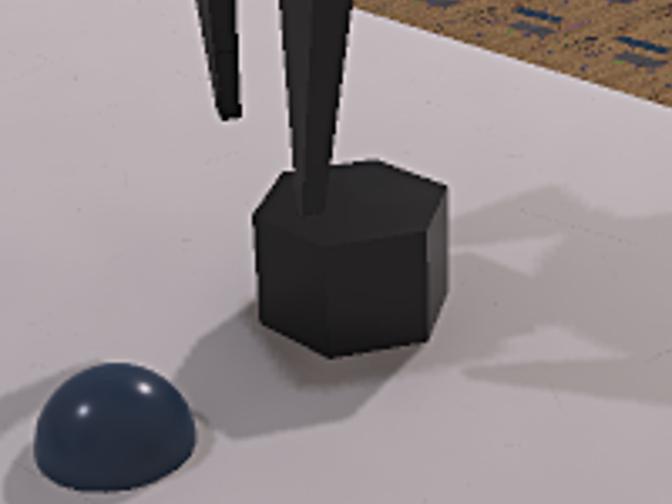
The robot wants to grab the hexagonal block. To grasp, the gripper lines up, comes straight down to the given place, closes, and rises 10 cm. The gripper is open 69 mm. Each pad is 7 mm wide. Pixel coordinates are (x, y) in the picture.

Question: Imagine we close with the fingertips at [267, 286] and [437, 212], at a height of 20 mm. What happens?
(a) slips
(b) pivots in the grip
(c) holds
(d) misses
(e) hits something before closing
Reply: c
